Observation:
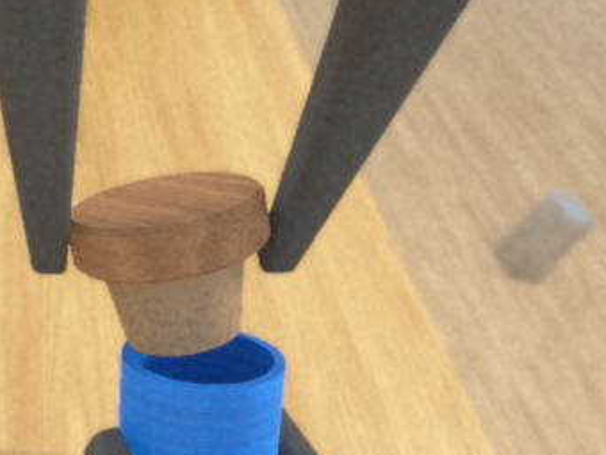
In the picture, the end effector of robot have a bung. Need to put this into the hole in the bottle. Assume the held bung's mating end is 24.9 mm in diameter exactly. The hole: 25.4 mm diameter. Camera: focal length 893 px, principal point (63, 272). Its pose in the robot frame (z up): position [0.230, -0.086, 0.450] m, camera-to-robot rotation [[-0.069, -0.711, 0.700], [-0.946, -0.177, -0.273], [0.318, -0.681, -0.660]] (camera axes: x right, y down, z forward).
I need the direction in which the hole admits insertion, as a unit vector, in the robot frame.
[-0.46, -0.24, -0.85]
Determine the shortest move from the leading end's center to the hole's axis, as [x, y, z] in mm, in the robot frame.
[-3.5, -2.1, 2.5]
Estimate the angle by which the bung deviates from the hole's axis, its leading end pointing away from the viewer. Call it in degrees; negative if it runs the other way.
3
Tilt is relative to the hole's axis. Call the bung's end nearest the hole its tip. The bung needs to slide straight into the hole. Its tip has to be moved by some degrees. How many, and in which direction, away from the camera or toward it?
3 degrees, toward the camera.
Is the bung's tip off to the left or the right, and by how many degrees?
The right, 11°
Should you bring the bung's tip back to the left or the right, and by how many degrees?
The left, 11°
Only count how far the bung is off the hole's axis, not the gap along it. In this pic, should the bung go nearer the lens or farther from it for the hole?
Nearer
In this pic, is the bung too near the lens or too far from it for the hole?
Too far
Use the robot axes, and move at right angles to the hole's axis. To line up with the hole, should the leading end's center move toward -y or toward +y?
-y
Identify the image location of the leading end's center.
(183, 330)
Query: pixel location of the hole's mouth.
(202, 354)
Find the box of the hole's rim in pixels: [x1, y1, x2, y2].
[132, 329, 274, 384]
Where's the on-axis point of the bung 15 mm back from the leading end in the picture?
(171, 253)
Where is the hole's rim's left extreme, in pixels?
(132, 349)
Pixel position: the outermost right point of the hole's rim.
(274, 360)
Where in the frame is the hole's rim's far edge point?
(203, 329)
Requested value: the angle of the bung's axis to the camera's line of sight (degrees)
67
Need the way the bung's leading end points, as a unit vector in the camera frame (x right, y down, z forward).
[0.19, 0.93, 0.32]
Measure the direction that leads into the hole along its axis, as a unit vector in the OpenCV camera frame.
[-0.01, 0.95, 0.31]
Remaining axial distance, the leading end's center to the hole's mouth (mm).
3 mm
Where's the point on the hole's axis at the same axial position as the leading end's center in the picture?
(203, 338)
